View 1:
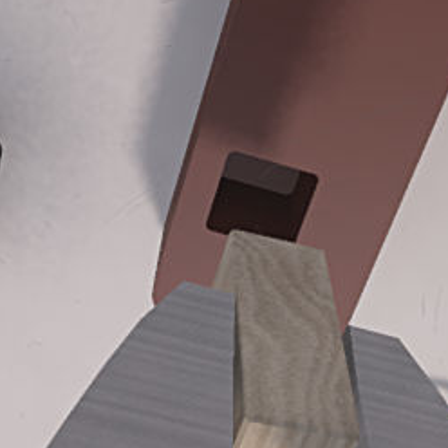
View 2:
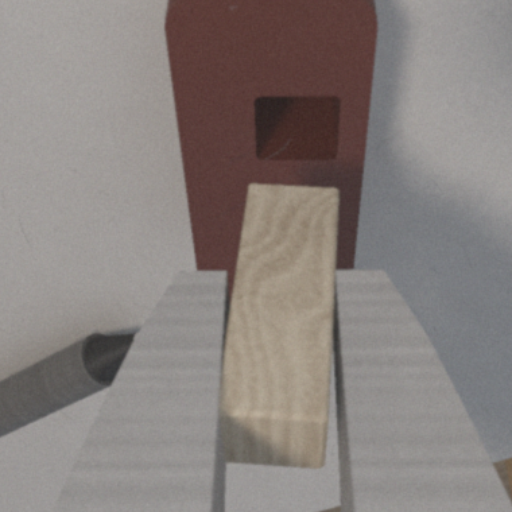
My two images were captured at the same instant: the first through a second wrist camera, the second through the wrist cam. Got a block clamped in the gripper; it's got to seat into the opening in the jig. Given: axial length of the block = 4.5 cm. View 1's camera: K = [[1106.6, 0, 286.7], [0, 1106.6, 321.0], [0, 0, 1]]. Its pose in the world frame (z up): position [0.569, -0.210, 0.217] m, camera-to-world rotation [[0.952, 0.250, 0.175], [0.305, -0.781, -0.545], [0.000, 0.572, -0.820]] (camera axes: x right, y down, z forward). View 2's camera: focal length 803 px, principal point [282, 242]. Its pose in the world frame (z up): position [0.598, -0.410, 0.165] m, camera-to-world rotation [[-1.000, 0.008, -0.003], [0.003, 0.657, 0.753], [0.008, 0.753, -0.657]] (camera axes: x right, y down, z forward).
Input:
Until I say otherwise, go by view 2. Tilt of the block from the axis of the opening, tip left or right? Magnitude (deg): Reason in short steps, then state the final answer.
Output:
Tip at [293, 214]
30 mm back along its center line: [280, 353]
If it were straight, that would be at [296, 353]
The difference has a component of 16.4 px left
At about 6.35 px/mm, that's 16.4 / 6.35 = 2.6 mm
Its rear end leans asin(2.6 / 30) = 5° that way, so its tip points right
=> Right, 5°
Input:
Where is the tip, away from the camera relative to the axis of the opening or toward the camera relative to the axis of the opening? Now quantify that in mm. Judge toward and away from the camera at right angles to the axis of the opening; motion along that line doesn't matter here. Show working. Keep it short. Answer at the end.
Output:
View 2: tip at [293, 214], opening at [297, 129]
View 1: tip at [264, 277], opening at [261, 202]
Let g be the gap along the axis, d the offset away from view 2's camera, and s the offset to the right in view 2
s ≈ -1.1 mm
In view 2 it looks 15.3 mm out along the axis: 0.65 g + 0.76 d = 15.3
In view 1 it looks 12.1 mm out along the axis: 0.48 g - 0.85 d - 0.2 s = 12.1
Solving: g = 24.0 mm, d = -0.4 mm
=> Toward, 0.4 mm
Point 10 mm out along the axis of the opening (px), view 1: [260, 230]
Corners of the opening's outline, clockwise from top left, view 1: [229, 149], [320, 175], [291, 253], [203, 229]
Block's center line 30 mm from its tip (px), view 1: [278, 396]
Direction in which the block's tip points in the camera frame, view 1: [-0.08, -0.59, 0.80]
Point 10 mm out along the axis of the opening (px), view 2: [298, 163]
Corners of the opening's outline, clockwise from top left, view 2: [253, 96], [341, 95], [336, 159], [256, 160]
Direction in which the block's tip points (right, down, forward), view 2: [0.08, -0.75, 0.65]
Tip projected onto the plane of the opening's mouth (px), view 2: [291, 127]
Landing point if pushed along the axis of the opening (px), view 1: [266, 206]
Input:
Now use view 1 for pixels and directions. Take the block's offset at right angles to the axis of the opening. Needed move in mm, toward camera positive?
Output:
0.7 mm
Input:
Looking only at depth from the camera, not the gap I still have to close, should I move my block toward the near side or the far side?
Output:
Toward the near side.
